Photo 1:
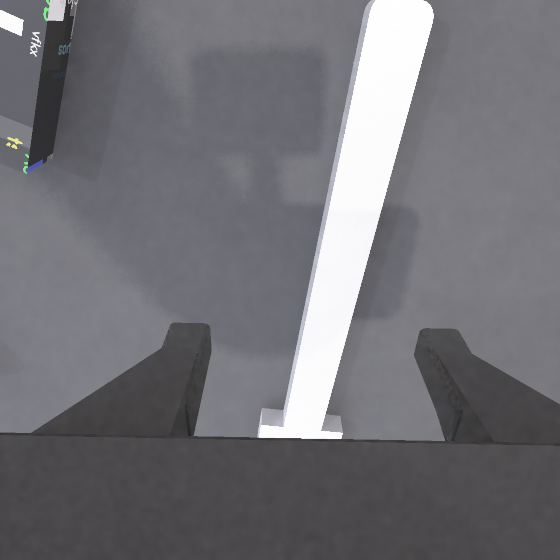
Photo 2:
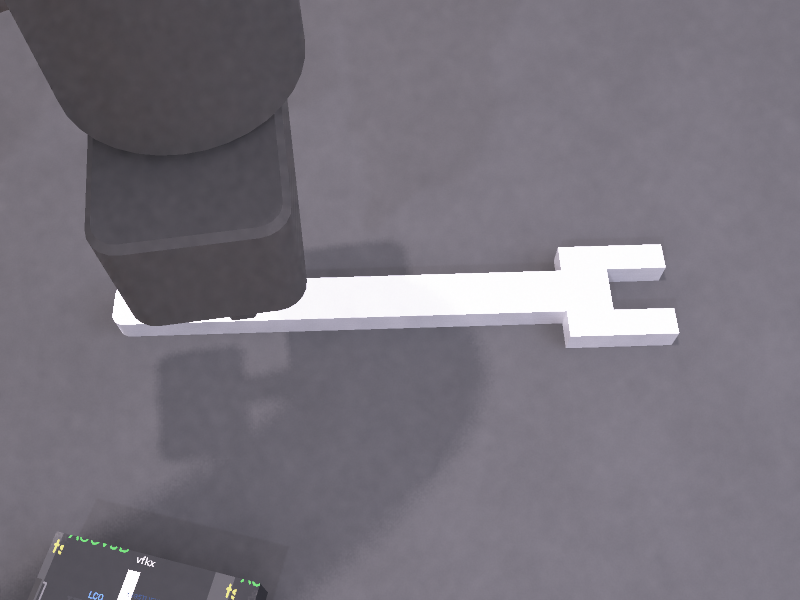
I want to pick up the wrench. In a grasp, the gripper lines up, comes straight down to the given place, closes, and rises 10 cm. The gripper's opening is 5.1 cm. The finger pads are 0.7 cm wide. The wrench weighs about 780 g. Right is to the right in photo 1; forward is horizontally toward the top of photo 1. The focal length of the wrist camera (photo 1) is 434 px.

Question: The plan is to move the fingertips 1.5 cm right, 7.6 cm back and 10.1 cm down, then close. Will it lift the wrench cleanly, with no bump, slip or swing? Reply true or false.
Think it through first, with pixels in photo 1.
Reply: Open fingertips: [275, 333] and [370, 335]
Their height above the table: 1.0 cm
Way in: clear.
The fingers overlap it by 0.3 cm from their tips.
Width at the pads: 2.3 cm
Once gripped, the pads press on it about 5° from head-on.
Weight: about 780 g
Center of mass: [323, 328], 0.1 cm horizontally from the middle of where it's gripped
The pads can hold that.
Answer: true

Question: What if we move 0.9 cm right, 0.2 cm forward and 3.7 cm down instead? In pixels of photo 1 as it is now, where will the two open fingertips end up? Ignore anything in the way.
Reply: [254, 260] and [413, 264]

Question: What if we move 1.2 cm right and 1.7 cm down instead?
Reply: [261, 301] and [442, 305]
